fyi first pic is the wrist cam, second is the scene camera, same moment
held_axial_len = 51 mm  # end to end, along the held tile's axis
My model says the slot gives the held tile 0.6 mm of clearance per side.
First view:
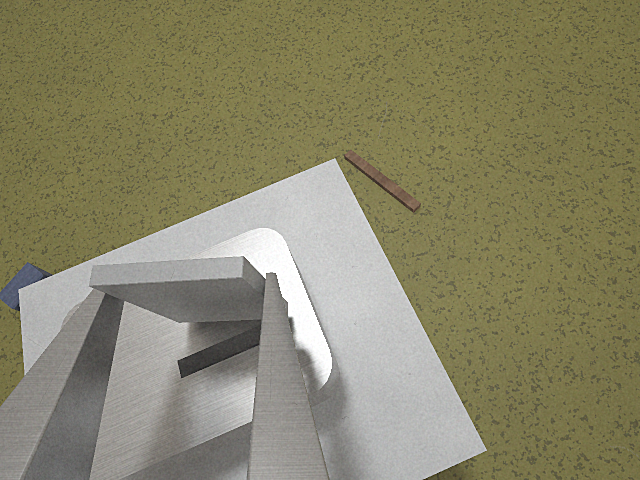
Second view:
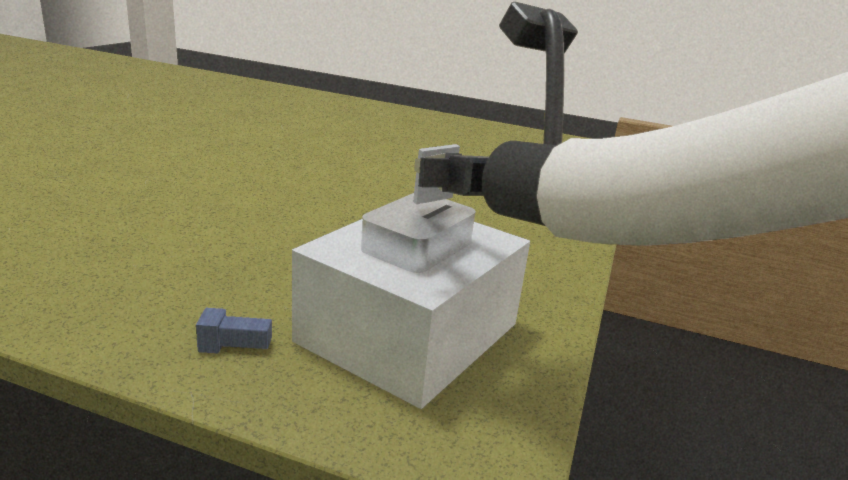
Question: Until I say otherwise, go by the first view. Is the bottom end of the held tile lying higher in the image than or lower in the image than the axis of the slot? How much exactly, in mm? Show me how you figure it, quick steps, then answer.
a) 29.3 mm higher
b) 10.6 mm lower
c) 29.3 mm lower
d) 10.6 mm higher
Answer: Leading end at [233, 312], slot at [232, 346]
Gap along the axis ≈ 7.2 mm
Pushed straight in, it lands at [239, 317]
Its miss has a component of 28.5 px up in the image
Scale that way ≈ 2.69 px/mm
Offset = 28.5 / 2.69 = 10.6 mm
Final answer: d
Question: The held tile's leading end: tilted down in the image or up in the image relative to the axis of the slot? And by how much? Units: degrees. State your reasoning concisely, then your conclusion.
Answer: Leading end at [233, 312]
50 mm back along its center line: [167, 272]
If it were straight, that would be at [172, 261]
The difference has a component of 11.1 px down in the image
At about 3.69 px/mm, that's 11.1 / 3.69 = 3.0 mm
Its back end leans asin(3.0 / 50) = 3° that way, so its leading end points up in the image
Final answer: Up, 3 degrees
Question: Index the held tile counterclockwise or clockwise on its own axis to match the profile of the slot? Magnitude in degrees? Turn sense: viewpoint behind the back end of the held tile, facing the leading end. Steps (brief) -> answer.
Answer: Across its leading end, its midline runs from [232, 320] to [233, 305]
Matched to the slot, that would run from [235, 320] to [231, 305]
So it's rolled about 22° clockwise
Final answer: Counterclockwise, 22 degrees
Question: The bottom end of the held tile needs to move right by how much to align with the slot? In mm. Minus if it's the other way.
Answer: -1.6
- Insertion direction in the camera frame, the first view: [0.13, 0.42, 0.90]
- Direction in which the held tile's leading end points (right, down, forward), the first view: [0.15, 0.36, 0.92]
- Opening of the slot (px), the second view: [437, 211]
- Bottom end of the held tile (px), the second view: [433, 200]
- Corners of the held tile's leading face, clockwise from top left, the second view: [413, 202], [449, 195], [452, 198], [416, 204]
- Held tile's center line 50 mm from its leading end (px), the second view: [439, 149]
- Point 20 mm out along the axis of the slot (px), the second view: [439, 191]
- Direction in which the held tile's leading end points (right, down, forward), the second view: [-0.11, 0.87, 0.48]
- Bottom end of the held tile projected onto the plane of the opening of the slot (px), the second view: [432, 207]
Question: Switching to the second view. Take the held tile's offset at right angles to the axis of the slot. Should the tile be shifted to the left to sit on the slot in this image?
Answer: No
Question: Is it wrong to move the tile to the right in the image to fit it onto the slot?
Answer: No
